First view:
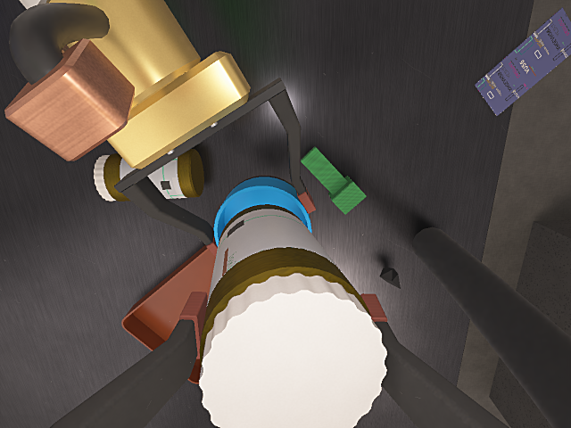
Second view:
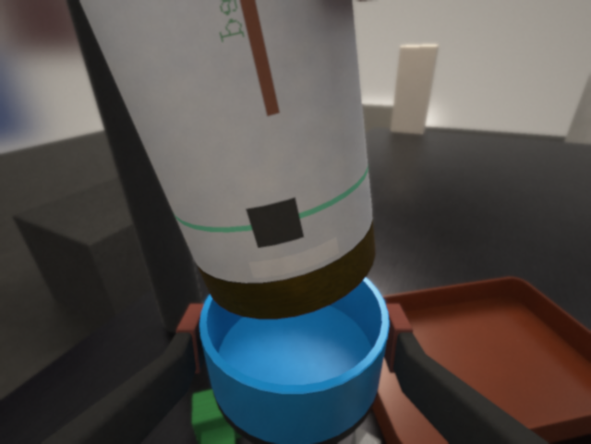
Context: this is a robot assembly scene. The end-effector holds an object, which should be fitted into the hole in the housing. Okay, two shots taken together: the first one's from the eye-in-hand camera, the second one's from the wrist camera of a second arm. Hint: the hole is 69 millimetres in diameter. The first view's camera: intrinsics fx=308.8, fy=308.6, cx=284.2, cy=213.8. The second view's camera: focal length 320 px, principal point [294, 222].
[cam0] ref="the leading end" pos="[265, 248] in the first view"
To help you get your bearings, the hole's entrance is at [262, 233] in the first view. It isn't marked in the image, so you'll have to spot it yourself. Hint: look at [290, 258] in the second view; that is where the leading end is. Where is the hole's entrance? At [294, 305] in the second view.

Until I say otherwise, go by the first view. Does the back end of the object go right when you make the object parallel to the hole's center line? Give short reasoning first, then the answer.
Leading end at [265, 248]
50 mm back along its center line: [272, 279]
If it were straight, that would be at [259, 288]
The difference has a component of 11.9 px right
At about 1.83 px/mm, that's 11.9 / 1.83 = 6.5 mm
Its back end leans asin(6.5 / 50) = 7° that way, so its leading end points left
=> No

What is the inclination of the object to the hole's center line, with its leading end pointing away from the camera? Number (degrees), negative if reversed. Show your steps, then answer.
Leading end at [265, 248]
50 mm back along its center line: [272, 279]
If it were straight, that would be at [259, 288]
The difference has a component of 10.3 px toward the camera
At about 1.58 px/mm, that's 10.3 / 1.58 = 6.5 mm
Its back end leans asin(6.5 / 50) = 7° that way, so its leading end points away from the camera
=> 7

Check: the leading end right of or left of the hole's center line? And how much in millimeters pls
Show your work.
Leading end at [265, 248], hole at [262, 233]
Gap along the axis ≈ 20.5 mm
Pushed straight in, it lands at [266, 236]
Its miss has a component of 4.5 px right
Scale that way ≈ 1.32 px/mm
Offset = 4.5 / 1.32 = 3.4 mm
=> Right, 3.4 mm

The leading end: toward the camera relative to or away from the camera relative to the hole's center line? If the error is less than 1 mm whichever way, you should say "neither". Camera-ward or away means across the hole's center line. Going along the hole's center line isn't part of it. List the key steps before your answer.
The first view: leading end at [265, 248], hole at [262, 233]
The second view: leading end at [290, 258], hole at [294, 305]
Let g be the gap along the axis, d the offset away from the first view's camera, and s the offset to the right in the first view
s ≈ 3.4 mm
In the first view it looks 10.2 mm out along the axis: 0.4 g + 0.92 d - 0.02 s = 10.2
In the second view it looks 17.6 mm out along the axis: 0.73 g + 0.52 d + 0.45 s = 17.6
Solving: g = 20.4 mm, d = 2.3 mm
=> Away
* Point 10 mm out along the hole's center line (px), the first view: [261, 238]
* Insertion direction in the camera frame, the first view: [0.00, -0.34, 0.94]
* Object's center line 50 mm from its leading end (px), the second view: [256, 129]
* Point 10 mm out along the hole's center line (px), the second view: [293, 286]
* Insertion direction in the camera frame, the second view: [0.02, 0.88, 0.48]
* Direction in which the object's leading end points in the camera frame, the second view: [0.20, 0.85, 0.49]
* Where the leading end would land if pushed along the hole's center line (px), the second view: [291, 299]
